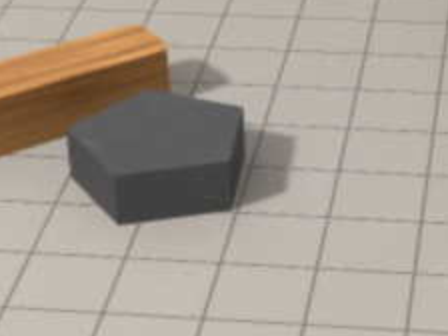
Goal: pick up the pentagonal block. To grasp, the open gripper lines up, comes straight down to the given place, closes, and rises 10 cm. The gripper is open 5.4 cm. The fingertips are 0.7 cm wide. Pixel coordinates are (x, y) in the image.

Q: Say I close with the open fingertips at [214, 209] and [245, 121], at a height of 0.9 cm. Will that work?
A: Yes
